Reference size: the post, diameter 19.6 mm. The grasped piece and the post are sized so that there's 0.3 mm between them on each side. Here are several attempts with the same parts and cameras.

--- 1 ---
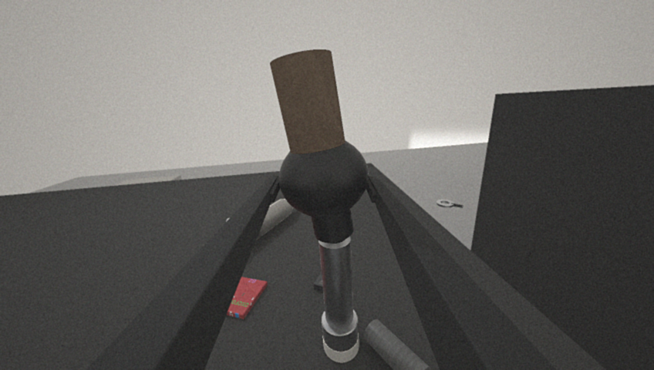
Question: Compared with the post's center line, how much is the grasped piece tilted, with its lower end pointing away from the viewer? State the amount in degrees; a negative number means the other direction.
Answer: 0
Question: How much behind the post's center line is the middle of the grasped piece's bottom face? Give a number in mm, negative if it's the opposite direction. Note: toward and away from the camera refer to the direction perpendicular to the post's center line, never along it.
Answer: +0.1
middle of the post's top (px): (334, 236)
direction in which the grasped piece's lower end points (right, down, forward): [0.18, 0.93, 0.31]
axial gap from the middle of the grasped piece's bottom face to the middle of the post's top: 2.9 mm

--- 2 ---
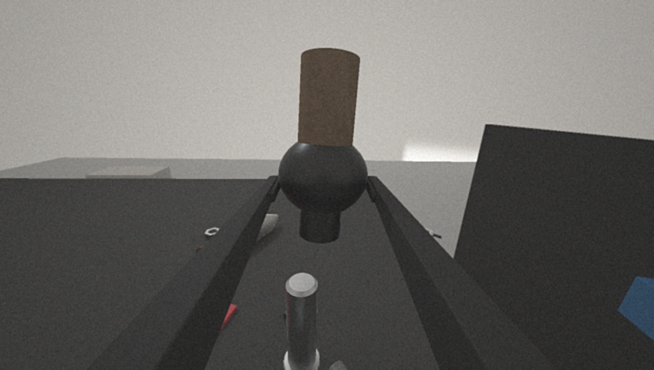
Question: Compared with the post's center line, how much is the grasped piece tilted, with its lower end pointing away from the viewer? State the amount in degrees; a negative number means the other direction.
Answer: -6
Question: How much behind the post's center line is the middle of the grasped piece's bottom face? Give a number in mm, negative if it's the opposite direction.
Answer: +4.2
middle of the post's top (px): (301, 281)
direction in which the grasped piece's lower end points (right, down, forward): [-0.06, 0.98, 0.20]
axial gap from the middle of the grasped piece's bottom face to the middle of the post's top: 30.5 mm
